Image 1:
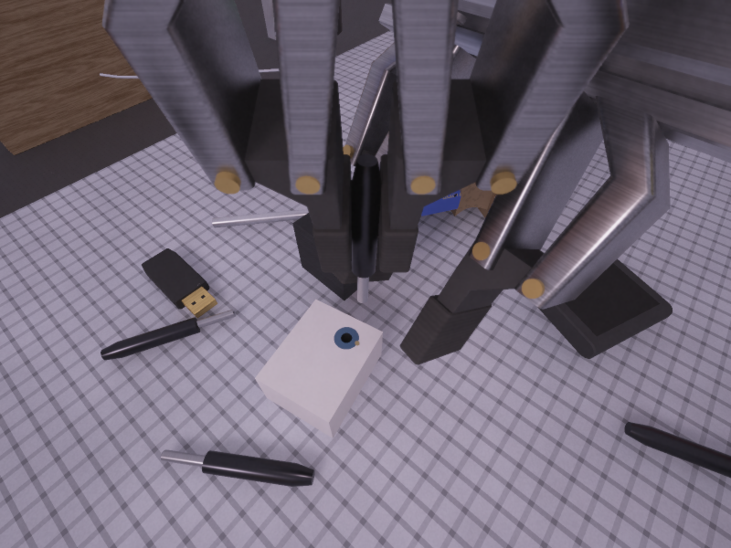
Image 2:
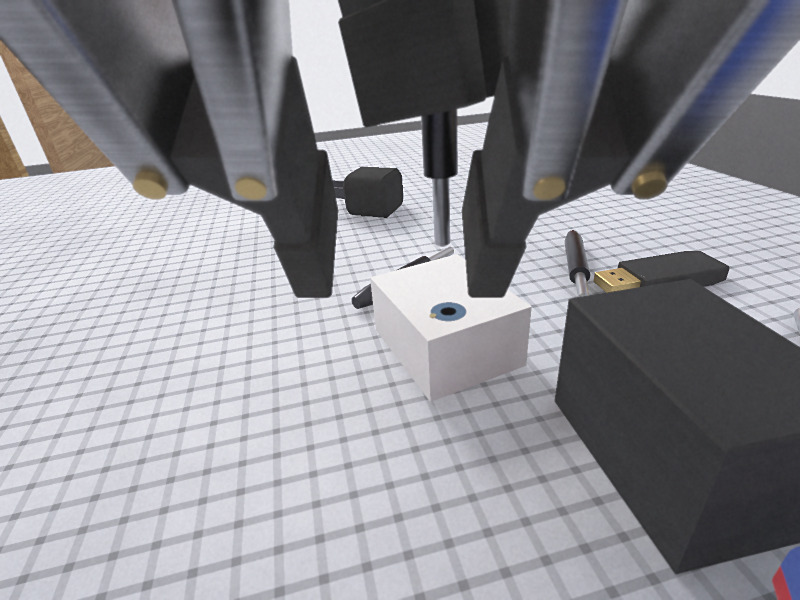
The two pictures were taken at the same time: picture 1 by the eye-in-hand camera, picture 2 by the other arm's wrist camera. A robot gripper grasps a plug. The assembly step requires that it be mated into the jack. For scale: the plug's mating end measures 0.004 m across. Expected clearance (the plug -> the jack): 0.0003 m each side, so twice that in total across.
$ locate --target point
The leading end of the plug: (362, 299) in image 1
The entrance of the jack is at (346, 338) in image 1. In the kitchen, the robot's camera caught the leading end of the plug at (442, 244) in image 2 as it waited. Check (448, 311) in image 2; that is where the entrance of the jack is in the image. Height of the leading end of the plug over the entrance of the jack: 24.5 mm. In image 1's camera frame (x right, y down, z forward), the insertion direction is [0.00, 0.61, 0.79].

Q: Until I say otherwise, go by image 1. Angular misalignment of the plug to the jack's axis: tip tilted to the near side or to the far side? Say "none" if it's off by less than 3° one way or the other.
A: none

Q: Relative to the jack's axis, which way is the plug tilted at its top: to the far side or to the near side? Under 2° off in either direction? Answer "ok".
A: ok

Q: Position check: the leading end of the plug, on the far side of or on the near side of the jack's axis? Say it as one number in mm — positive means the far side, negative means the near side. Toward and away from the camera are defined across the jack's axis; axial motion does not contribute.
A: +2.3

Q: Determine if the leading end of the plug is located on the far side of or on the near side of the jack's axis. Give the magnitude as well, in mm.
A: Far side, 2.3 mm

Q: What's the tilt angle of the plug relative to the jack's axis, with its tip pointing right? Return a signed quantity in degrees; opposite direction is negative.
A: -1.5

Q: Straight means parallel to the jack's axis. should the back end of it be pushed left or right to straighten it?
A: left
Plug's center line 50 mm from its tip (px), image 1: (366, 190)
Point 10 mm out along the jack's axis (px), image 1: (345, 325)
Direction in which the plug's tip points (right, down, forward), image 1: [-0.03, 0.62, 0.78]
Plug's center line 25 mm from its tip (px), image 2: (439, 142)
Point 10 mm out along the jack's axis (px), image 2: (447, 281)
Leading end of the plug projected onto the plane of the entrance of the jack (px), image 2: (444, 325)
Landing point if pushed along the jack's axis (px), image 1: (362, 332)

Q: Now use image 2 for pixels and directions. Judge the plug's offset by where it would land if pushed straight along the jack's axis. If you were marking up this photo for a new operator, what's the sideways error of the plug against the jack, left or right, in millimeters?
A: Left, 1.3 mm
